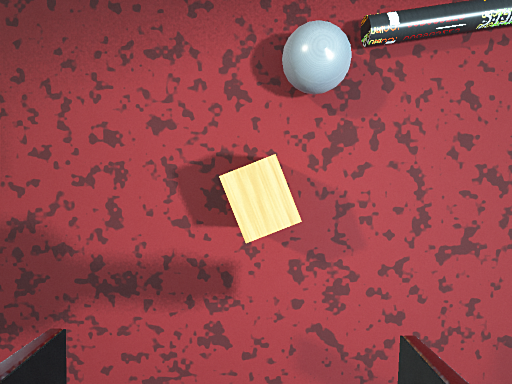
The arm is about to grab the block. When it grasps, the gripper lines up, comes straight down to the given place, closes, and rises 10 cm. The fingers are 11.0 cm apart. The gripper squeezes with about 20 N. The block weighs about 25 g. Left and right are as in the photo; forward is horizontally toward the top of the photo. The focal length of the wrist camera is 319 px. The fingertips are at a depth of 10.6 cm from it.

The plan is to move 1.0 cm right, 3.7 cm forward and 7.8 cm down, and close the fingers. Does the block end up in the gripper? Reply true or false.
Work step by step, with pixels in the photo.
Open fingertips: [162, 216] and [355, 220]
Their height above the table: 1.1 cm
Way in: clear.
The fingers overlap it by 3.3 cm from their tips.
Width at the pads: 3.2 cm
Once gripped, the pads press on it about 10° from head-on.
Weight: about 25 g
Center of mass: [259, 195], 1.3 cm horizontally from the middle of where it's gripped
The pads can hold that.
Answer: true
